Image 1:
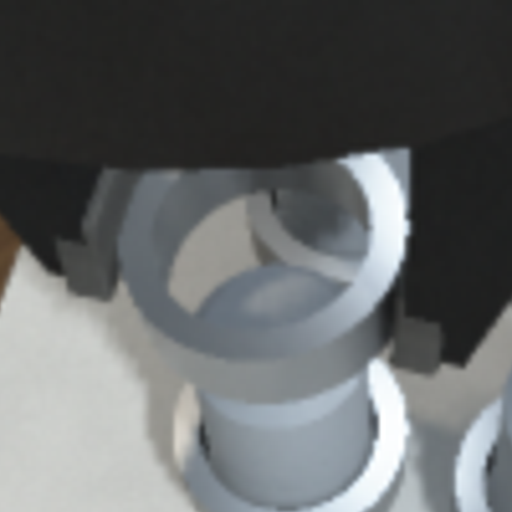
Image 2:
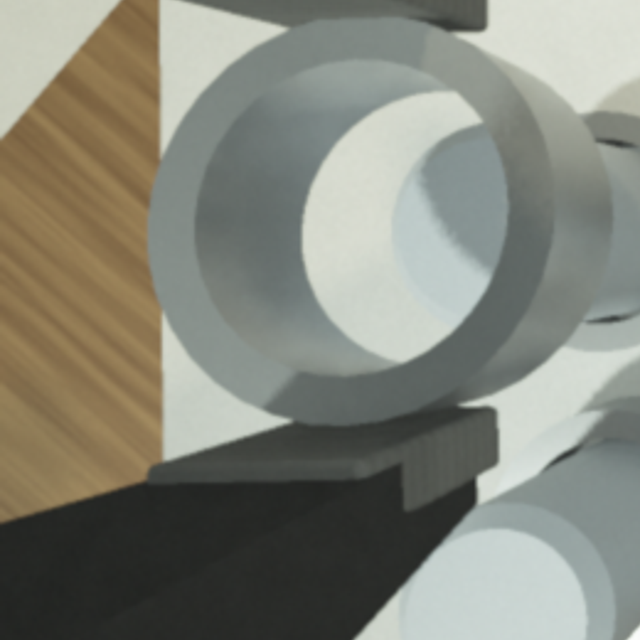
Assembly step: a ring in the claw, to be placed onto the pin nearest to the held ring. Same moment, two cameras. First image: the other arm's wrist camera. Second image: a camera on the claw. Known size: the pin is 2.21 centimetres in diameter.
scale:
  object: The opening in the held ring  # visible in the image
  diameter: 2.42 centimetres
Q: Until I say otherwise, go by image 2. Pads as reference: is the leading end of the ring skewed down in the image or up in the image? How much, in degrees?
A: down, 6°
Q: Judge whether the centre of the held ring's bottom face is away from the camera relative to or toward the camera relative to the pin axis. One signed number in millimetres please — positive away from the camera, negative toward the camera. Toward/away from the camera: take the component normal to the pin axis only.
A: -2
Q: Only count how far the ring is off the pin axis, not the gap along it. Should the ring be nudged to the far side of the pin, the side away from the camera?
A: Yes
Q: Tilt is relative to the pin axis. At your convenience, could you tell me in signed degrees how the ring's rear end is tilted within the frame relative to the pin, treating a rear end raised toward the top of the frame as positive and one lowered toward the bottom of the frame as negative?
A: +4°
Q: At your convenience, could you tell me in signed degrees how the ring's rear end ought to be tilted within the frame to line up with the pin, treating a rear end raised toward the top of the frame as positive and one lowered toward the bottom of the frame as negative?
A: -4°
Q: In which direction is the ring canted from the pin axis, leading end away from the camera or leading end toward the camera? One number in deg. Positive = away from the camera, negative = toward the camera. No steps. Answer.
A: 0
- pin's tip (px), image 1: (275, 337)
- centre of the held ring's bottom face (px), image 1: (273, 280)
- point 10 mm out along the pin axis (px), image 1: (270, 297)
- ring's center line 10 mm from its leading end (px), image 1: (262, 235)
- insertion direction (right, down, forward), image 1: [0.05, 0.47, 0.88]
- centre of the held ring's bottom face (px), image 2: (437, 226)
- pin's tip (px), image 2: (486, 228)
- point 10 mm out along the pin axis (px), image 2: (425, 226)
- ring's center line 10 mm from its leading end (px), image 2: (359, 216)
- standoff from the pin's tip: 11 mm
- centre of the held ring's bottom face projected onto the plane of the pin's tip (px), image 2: (504, 228)
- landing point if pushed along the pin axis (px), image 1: (280, 324)
